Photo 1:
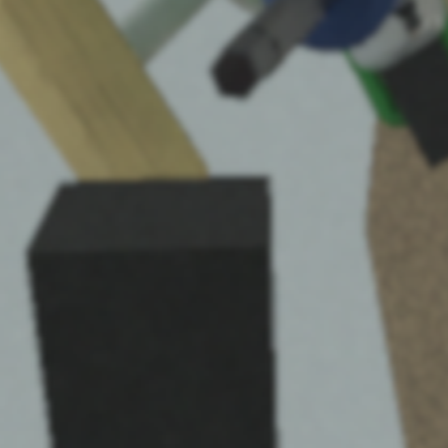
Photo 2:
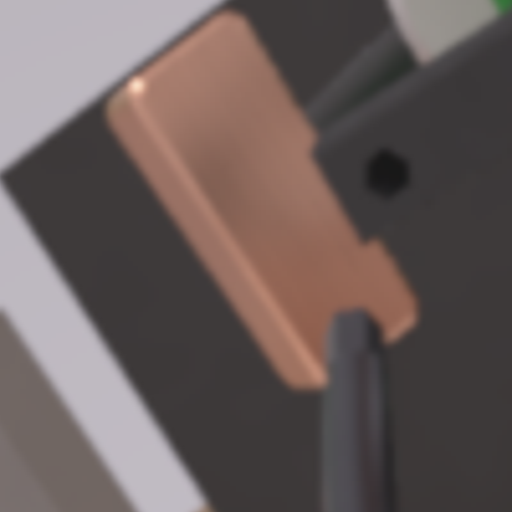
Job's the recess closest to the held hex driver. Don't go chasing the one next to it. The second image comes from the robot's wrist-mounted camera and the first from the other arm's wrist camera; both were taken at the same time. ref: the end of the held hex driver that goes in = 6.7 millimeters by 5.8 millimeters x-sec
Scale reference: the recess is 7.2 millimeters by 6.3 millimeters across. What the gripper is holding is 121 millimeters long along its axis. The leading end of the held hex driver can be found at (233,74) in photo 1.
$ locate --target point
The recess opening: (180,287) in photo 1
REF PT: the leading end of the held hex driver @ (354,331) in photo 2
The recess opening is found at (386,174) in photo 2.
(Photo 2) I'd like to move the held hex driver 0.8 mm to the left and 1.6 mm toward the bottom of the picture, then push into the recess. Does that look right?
Not yet. That move goes the wrong way. Swing the held hex driver's rear end 5° to the left and 11° toward the top of the picture, pivoting on its tip. Turn it 21° anticlockwise, as seen from its rear end. Shift the held hex driver 0.8 mm to the left and 1.6 mm toward the top of the picture. Then slide it straight in.

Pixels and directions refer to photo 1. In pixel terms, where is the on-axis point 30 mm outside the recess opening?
(201,171)

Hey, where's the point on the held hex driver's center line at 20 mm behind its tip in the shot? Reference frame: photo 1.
(271,36)

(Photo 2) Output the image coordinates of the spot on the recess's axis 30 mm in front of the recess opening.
(372,226)

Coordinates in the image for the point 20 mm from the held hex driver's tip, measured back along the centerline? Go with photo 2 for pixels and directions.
(358,430)

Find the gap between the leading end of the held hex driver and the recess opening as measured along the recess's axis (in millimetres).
69.5

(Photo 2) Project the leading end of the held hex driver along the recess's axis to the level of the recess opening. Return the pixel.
(392,186)

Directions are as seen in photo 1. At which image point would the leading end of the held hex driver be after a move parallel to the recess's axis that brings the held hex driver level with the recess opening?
(204,284)

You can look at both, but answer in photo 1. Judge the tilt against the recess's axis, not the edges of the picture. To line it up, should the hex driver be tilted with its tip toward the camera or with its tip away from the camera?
Tilt it 4° with its tip toward the camera.

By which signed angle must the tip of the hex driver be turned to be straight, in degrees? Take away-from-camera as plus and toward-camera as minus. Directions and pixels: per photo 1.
-4°
